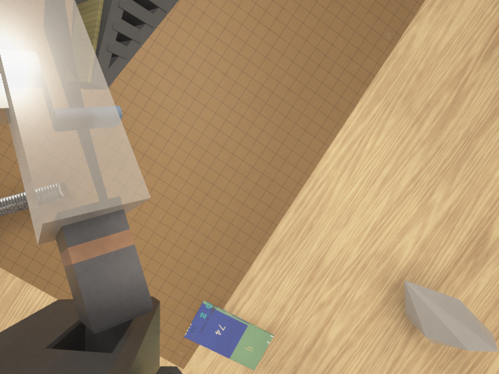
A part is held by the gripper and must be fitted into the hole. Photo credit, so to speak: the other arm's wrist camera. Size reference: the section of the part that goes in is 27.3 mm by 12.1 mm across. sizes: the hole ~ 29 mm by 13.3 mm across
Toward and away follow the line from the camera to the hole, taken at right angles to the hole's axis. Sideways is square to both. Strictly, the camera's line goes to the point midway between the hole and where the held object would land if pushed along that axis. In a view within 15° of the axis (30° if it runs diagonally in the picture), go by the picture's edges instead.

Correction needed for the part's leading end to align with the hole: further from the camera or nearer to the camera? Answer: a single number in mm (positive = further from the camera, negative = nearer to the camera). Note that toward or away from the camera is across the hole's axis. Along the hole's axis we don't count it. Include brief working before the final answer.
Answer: Tip at (112, 316), hole at (98, 327)
Gap along the axis ≈ 3.0 mm
Pushed straight in, it lands at (112, 329)
Its miss has a component of 3.2 px nearer to the camera
Scale that way ≈ 1.34 px/mm
Offset = 3.2 / 1.34 = 2.4 mm
Answer: 2.4
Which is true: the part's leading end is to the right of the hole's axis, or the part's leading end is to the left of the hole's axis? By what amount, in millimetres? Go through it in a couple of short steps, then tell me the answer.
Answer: Tip at (112, 316), hole at (98, 327)
Gap along the axis ≈ 3.0 mm
Pushed straight in, it lands at (112, 329)
Its miss has a component of 13.7 px to the right
Scale that way ≈ 4.48 px/mm
Offset = 13.7 / 4.48 = 3.1 mm
Answer: Right, 3.1 mm
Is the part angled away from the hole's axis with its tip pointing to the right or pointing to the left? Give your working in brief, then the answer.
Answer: Tip at (112, 316)
50 mm back along its center line: (54, 122)
If it were straight, that would be at (116, 115)
The difference has a component of 63.4 px to the left
At about 4.4 px/mm, that's 63.4 / 4.4 = 14.4 mm
Its tail end leans asin(14.4 / 50) = 17° that way, so its tip points to the right
Answer: Right
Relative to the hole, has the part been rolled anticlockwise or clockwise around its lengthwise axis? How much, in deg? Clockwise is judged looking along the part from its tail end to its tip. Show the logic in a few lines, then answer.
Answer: Across its tip, its midline runs from (87, 327) to (135, 306)
Matched to the hole, that would run from (88, 324) to (135, 308)
So it's rolled about 28° anticlockwise
Answer: Anticlockwise, 28°
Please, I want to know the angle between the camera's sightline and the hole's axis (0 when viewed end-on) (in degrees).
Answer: 73°
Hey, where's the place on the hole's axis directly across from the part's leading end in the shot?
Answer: (99, 315)
